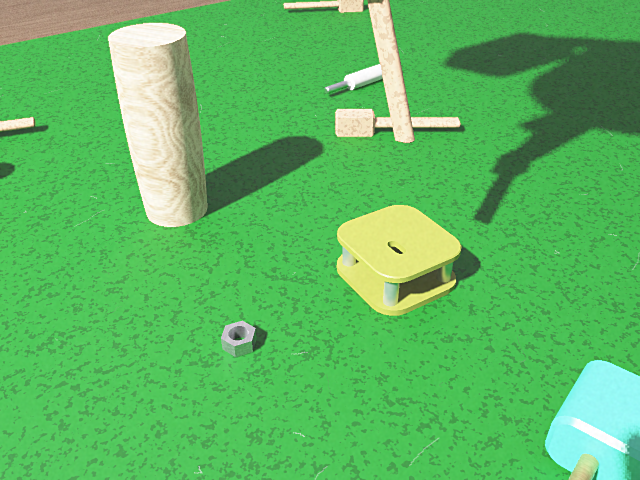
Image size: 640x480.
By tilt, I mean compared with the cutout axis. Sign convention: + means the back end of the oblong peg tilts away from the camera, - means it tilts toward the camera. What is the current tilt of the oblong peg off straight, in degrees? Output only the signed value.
+7
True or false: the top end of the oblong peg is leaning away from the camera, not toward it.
True
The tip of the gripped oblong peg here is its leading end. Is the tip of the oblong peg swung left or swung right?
It's swung right.
